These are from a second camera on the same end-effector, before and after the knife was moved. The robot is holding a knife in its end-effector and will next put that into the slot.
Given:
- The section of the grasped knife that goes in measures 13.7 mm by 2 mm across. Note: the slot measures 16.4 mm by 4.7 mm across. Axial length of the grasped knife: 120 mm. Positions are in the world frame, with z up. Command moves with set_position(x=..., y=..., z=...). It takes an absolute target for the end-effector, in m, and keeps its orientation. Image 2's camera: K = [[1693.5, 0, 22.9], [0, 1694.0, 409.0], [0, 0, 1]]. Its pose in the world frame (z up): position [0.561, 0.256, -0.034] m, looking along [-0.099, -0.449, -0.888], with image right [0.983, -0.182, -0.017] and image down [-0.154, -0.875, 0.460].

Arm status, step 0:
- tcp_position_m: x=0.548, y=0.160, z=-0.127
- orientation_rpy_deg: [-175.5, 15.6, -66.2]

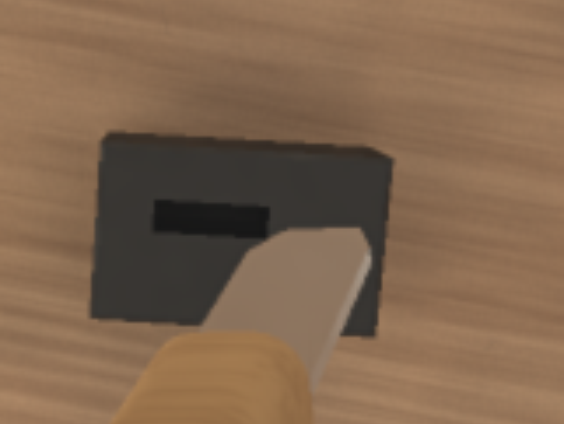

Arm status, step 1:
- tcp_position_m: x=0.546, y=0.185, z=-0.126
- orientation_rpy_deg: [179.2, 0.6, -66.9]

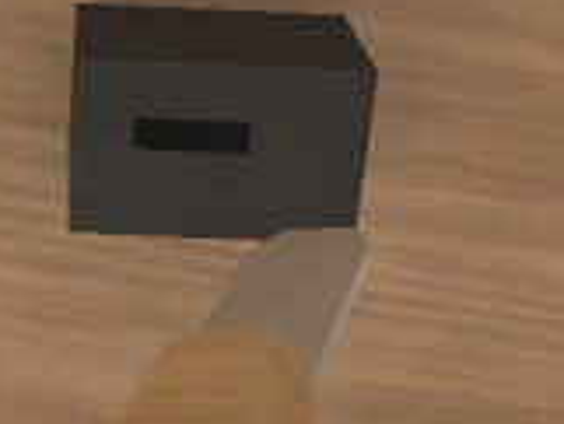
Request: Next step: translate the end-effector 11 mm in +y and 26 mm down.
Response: set_position(x=0.546, y=0.196, z=-0.152)

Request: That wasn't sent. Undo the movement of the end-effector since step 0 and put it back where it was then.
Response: set_position(x=0.548, y=0.160, z=-0.127)

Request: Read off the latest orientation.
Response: [179.2, 0.6, -66.9]

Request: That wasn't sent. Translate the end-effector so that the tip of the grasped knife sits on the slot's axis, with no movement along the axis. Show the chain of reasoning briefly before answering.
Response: Now at x=0.546, y=0.185, z=-0.126
Move by x=-0.012, y=-0.001, z=0.000
x: 0.546 - 0.012 = 0.534
y: 0.185 - 0.001 = 0.184
z: -0.126 + 0.000 = -0.126
Final answer: set_position(x=0.534, y=0.184, z=-0.126)
